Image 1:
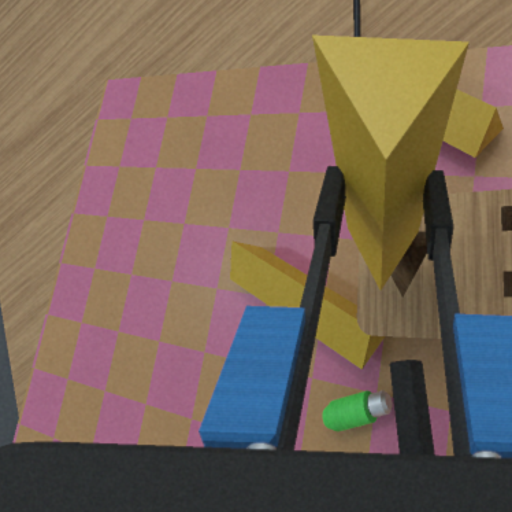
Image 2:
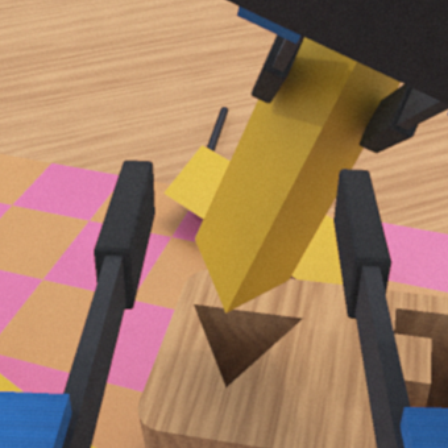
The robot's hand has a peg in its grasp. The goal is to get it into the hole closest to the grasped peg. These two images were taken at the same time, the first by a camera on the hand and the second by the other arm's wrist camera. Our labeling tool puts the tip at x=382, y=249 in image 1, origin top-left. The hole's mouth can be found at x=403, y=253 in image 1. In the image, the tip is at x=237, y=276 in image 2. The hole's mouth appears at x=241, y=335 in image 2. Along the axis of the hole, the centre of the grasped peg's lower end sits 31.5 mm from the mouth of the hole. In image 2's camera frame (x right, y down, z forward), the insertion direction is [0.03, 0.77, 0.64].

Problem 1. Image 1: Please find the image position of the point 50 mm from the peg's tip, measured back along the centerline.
x=383, y=214
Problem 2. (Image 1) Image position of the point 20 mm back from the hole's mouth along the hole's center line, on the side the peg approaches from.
x=390, y=249
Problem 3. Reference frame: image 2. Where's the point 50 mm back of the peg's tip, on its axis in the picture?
x=298, y=157
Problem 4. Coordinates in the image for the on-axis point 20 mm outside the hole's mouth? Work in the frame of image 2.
x=239, y=296
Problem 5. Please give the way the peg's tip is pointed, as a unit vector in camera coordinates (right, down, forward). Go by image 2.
[-0.38, 0.76, 0.52]
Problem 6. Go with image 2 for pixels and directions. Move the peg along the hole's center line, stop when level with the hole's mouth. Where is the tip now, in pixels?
x=240, y=338
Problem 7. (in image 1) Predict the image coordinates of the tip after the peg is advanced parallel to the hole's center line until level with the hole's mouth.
x=403, y=256
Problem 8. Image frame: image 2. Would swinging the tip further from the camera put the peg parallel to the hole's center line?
yes
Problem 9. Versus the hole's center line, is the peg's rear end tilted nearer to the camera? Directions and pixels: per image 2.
no
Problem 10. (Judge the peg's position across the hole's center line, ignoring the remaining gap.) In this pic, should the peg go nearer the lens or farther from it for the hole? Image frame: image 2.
Farther
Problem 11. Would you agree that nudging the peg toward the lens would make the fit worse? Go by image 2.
Yes
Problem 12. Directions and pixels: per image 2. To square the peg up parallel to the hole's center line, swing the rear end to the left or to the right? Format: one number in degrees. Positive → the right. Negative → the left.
-24
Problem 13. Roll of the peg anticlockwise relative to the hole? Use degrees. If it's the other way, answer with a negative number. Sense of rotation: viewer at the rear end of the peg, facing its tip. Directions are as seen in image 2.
+1
